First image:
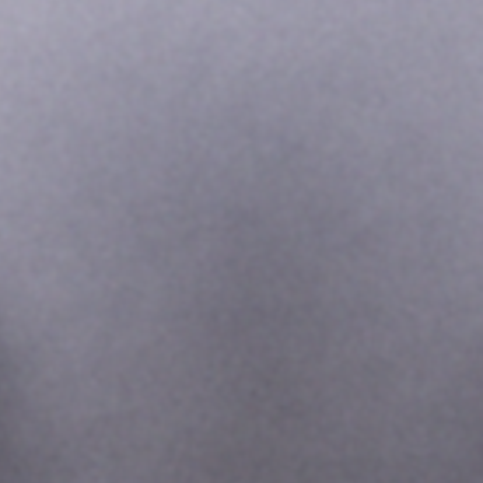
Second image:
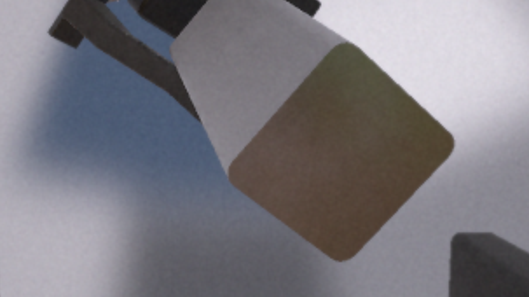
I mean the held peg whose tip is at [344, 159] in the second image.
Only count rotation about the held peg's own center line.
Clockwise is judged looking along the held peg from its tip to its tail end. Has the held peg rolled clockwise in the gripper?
yes

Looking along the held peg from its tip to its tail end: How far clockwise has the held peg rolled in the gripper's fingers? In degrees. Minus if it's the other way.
5

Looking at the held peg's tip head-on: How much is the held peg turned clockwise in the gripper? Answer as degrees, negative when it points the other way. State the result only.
5
